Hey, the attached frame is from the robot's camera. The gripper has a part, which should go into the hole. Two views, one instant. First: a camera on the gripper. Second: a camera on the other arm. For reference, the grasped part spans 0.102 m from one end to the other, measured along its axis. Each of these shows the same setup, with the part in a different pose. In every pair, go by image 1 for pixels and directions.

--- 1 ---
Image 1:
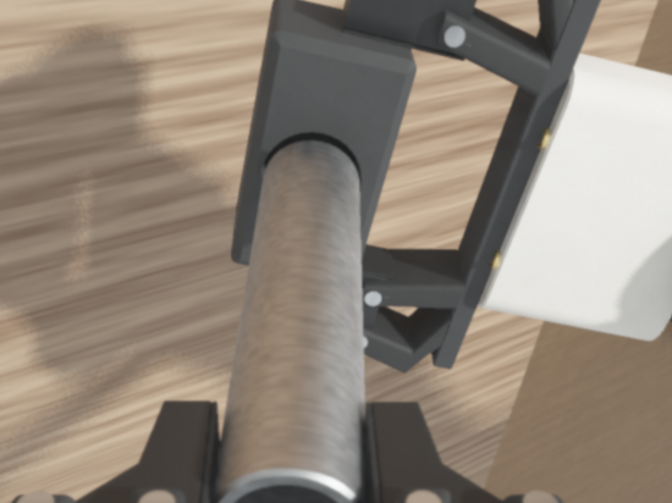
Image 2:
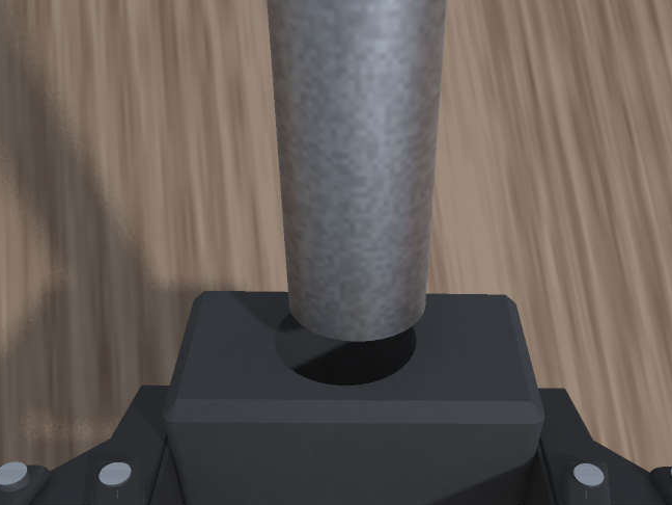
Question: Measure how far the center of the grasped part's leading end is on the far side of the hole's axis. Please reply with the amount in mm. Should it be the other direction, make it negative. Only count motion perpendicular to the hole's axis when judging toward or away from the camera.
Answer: -2.0
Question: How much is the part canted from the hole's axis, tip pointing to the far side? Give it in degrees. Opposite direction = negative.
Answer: 0

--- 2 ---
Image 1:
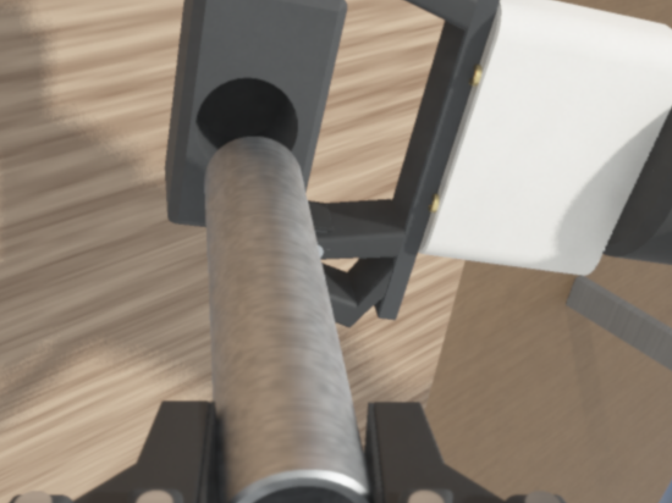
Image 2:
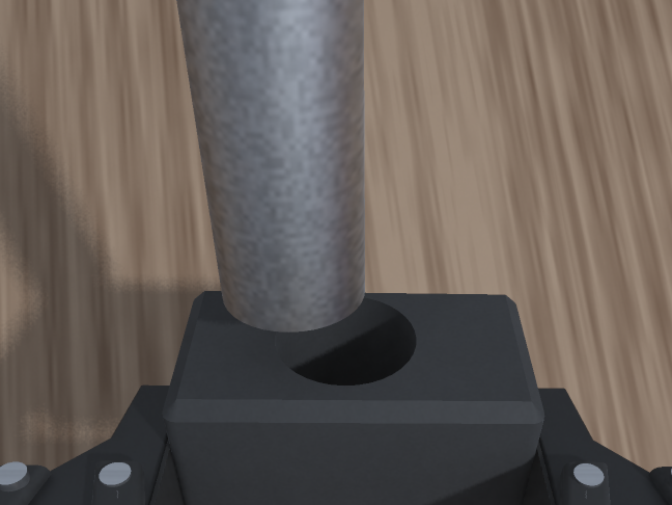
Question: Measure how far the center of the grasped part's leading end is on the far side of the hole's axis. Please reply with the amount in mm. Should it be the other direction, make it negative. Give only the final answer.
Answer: 8.0
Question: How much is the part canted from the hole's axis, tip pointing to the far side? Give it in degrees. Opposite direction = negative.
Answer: 0

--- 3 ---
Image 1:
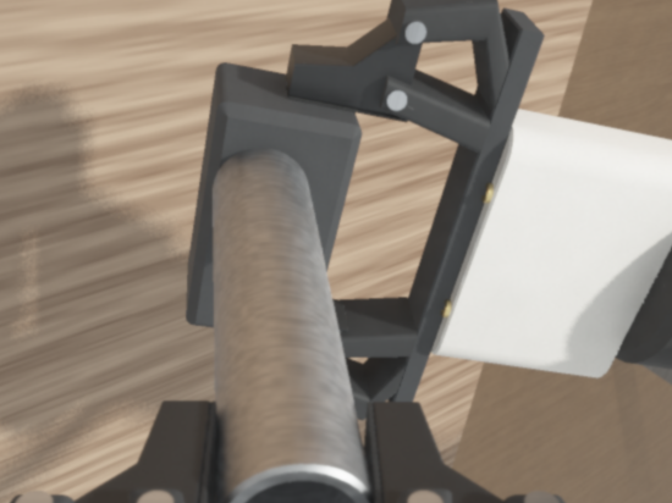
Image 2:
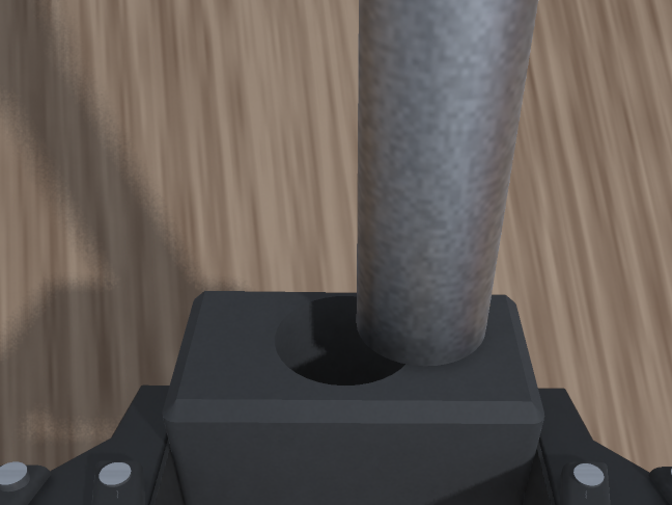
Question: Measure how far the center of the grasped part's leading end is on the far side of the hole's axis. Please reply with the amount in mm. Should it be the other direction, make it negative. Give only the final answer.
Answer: -13.0
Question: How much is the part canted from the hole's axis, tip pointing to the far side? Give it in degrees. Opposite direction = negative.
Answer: 0

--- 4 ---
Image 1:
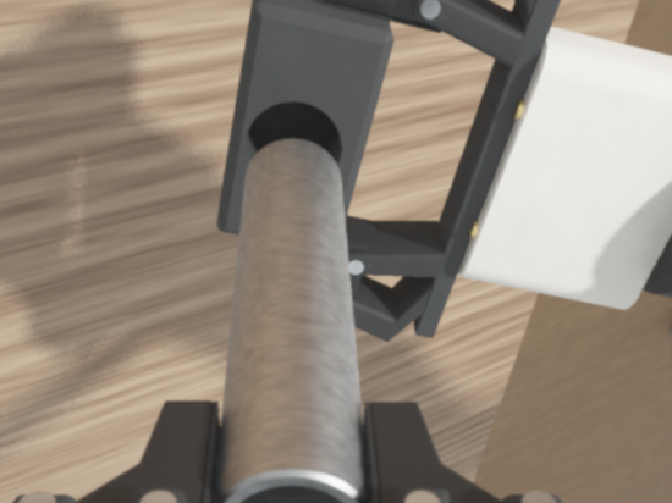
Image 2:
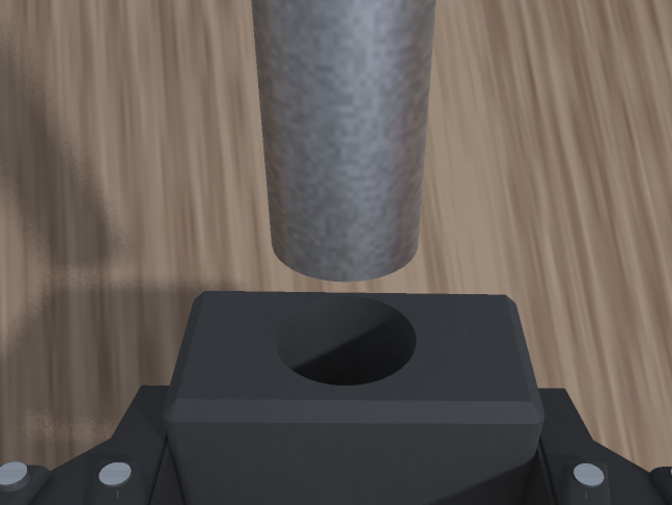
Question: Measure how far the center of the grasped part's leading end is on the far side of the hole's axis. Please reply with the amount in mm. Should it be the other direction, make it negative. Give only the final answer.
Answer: 0.0
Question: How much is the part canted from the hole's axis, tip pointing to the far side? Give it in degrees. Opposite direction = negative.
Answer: 0

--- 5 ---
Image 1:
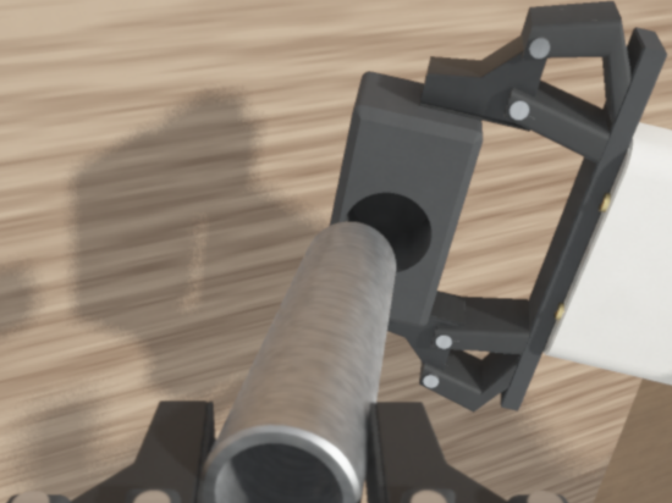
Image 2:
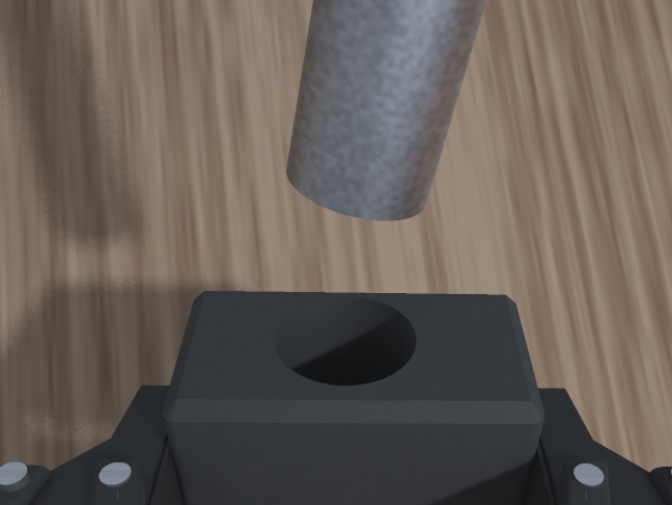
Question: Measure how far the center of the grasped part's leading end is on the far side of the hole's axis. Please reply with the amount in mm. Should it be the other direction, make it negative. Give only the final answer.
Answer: -2.3
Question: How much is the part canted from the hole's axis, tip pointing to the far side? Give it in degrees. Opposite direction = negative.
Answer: 12

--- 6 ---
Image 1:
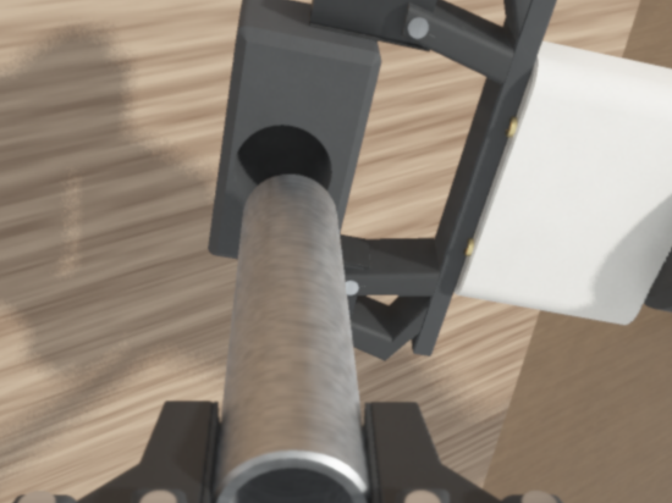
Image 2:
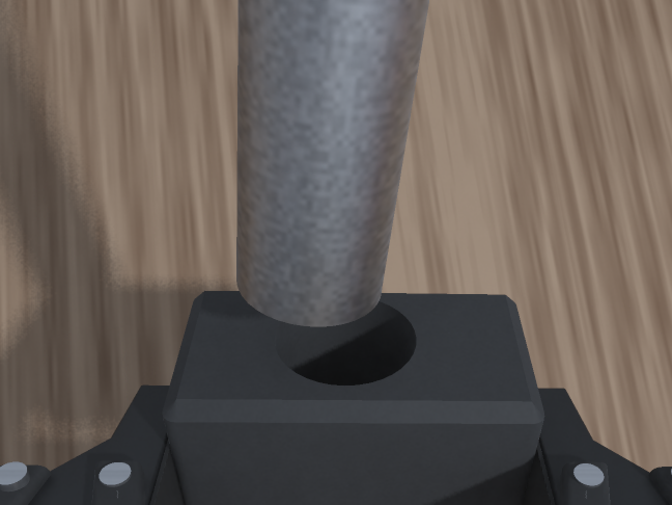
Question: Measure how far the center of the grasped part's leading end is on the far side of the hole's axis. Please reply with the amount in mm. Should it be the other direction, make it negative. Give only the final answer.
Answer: 5.7
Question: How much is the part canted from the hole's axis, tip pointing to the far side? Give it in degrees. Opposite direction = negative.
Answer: 6
